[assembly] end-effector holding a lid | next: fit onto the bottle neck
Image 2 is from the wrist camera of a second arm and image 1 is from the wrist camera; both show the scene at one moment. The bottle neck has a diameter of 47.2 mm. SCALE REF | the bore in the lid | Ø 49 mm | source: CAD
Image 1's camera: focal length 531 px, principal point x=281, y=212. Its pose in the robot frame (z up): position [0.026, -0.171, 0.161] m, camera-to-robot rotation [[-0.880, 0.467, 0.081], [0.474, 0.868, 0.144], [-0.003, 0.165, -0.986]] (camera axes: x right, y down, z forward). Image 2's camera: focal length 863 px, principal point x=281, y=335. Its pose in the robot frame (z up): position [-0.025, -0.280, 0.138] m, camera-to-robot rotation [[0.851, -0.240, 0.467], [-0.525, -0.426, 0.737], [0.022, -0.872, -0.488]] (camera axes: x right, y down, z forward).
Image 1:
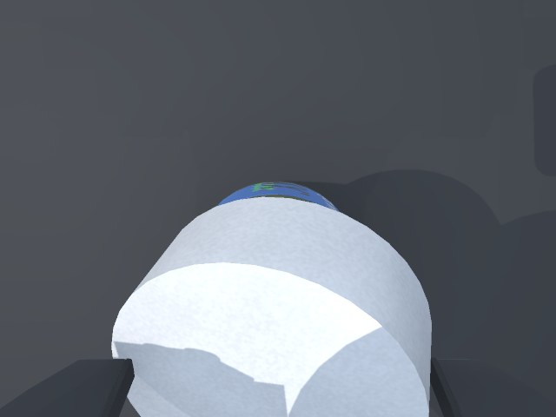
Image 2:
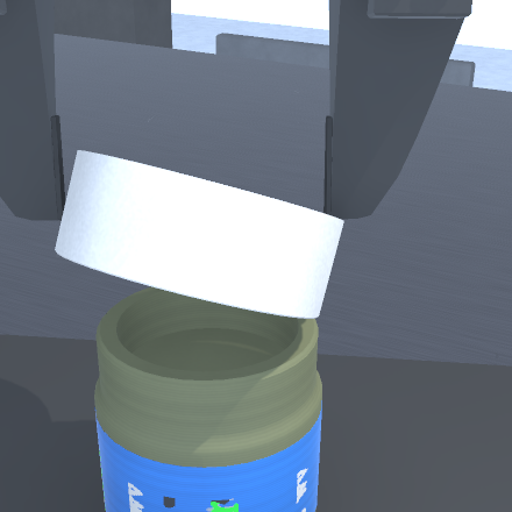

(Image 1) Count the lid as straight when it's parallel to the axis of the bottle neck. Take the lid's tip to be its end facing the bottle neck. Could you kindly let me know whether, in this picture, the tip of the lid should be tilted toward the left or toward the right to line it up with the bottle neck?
The tip should be tilted toward the left.

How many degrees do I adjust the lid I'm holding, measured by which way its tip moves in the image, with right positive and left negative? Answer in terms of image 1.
-14°

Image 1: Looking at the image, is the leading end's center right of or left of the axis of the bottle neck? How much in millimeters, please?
Right, 3.4 mm

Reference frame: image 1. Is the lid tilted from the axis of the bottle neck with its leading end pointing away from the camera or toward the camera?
Toward

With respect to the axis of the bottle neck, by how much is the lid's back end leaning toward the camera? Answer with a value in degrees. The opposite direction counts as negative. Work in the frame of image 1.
-22

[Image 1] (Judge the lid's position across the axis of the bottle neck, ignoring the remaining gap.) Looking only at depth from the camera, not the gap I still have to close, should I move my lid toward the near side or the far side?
Toward the far side.

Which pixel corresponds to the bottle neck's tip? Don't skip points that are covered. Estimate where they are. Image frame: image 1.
x=272, y=318

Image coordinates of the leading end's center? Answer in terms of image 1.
x=289, y=316

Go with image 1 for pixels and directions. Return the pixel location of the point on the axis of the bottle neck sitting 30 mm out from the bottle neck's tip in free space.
x=269, y=385

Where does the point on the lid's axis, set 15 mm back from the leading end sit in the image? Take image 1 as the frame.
x=268, y=374

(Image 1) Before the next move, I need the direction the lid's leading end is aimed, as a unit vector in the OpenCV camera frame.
[0.26, -0.50, 0.83]

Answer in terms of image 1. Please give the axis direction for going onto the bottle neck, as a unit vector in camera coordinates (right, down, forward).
[0.00, -0.17, 0.99]

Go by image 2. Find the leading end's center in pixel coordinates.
x=189, y=283

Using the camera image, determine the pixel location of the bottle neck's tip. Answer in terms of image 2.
x=208, y=323

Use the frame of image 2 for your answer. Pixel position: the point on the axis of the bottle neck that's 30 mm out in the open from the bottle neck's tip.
x=205, y=189

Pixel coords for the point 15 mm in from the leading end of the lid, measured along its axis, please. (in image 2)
x=207, y=210

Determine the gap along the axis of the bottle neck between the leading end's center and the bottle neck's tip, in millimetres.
12.1 mm

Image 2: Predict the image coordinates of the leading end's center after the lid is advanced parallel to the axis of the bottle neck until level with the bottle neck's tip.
x=191, y=335

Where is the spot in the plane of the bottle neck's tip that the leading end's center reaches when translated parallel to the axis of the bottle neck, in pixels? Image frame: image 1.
x=288, y=297
